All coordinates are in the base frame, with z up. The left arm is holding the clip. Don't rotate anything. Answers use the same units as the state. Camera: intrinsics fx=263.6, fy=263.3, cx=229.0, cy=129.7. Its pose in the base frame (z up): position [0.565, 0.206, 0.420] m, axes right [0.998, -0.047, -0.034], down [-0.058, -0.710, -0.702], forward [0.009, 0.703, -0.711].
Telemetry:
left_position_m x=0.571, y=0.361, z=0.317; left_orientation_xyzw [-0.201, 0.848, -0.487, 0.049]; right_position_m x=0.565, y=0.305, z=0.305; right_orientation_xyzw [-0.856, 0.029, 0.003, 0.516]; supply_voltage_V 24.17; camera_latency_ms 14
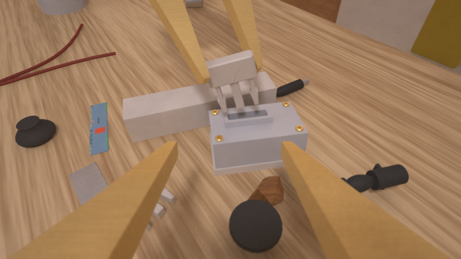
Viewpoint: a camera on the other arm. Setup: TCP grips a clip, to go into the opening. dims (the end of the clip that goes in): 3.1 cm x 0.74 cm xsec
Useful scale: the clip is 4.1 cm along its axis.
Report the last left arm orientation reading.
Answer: [-0.201, 0.848, -0.487, 0.049]

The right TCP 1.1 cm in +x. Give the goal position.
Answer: x=0.576, y=0.305, z=0.305
